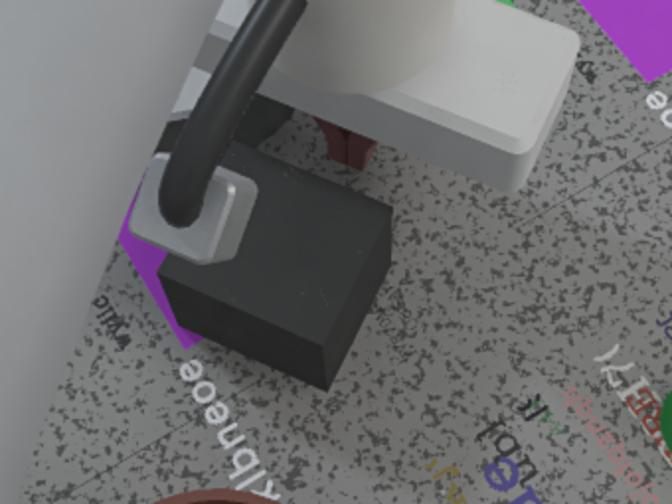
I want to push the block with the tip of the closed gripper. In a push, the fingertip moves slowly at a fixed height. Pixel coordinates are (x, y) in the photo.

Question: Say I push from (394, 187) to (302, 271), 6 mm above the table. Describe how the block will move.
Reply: It slides along with almost no turn.
